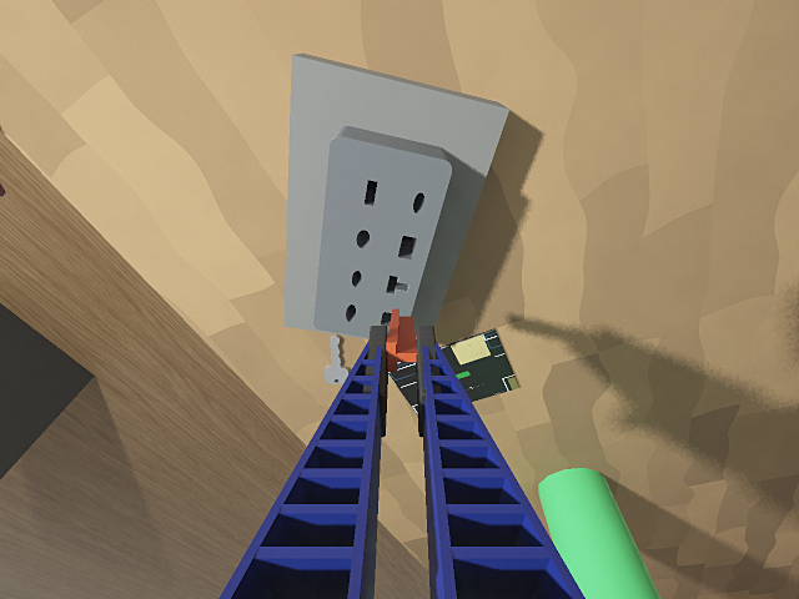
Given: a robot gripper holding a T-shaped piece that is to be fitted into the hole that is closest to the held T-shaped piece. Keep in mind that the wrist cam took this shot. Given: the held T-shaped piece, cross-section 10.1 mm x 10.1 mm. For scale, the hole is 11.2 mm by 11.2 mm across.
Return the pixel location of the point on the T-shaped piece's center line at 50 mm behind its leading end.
[402, 347]
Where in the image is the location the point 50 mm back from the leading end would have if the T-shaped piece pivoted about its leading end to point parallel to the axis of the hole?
[403, 400]
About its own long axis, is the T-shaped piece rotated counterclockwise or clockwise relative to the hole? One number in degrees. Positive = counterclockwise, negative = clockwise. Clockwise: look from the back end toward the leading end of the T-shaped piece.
12
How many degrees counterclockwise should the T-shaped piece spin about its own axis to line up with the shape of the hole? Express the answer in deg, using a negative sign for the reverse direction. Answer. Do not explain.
-12
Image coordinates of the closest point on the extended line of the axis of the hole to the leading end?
[398, 314]
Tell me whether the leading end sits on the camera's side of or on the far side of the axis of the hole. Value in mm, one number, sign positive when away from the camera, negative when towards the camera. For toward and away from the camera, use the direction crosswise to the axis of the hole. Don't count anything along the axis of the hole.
3.1
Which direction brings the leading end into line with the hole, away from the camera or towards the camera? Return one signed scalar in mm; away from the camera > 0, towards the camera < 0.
-3.1
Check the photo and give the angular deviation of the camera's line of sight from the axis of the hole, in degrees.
33°
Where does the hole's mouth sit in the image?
[398, 286]
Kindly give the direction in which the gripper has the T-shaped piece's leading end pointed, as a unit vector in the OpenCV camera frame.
[0.01, -0.17, 0.99]
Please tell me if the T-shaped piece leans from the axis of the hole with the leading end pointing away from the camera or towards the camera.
Away
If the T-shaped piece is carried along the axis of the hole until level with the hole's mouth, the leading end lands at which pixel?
[402, 291]
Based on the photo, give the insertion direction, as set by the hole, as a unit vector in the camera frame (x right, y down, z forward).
[0.00, -0.59, 0.81]
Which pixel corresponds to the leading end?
[402, 319]
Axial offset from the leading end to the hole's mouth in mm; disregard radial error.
24.7 mm
